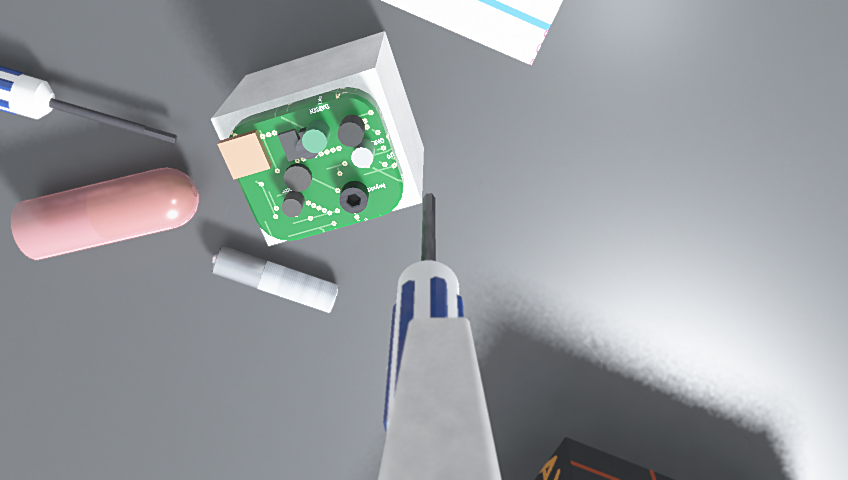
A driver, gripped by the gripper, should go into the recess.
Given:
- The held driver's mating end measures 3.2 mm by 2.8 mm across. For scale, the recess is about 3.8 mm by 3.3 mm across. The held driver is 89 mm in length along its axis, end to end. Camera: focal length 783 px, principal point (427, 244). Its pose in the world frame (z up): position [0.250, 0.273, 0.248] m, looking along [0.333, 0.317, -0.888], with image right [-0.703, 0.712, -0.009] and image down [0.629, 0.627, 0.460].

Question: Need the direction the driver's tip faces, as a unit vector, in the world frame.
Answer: [-0.01, -0.01, -1.00]
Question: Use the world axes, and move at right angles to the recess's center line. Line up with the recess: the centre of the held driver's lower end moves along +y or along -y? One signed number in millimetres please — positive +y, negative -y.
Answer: -10.2
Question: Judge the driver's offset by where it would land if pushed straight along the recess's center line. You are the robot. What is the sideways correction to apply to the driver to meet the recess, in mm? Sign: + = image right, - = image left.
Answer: -19.4 mm
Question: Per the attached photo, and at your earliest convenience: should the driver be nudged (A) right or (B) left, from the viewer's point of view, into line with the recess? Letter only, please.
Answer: B
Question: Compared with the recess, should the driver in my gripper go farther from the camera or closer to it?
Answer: It should go farther from the camera.
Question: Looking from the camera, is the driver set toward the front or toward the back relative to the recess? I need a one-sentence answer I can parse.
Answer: It is set toward the front.
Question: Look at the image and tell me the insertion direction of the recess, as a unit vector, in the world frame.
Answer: [0.00, 0.00, -1.00]
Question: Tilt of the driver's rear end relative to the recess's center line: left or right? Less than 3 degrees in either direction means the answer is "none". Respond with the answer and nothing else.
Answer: none
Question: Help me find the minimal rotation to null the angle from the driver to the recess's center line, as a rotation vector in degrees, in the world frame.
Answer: [1, 0, 0]
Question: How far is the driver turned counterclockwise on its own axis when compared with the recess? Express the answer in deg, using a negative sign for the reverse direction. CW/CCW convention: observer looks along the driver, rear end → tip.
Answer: -15.1
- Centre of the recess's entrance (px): (353, 200)
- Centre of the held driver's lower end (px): (429, 197)
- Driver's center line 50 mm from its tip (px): (428, 305)
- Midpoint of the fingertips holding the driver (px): (441, 374)
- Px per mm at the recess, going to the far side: 3.4
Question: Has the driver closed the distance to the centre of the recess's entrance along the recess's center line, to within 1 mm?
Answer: No
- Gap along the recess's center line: 11.9 mm
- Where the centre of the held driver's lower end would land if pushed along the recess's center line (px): (429, 179)
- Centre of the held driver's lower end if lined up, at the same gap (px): (349, 219)
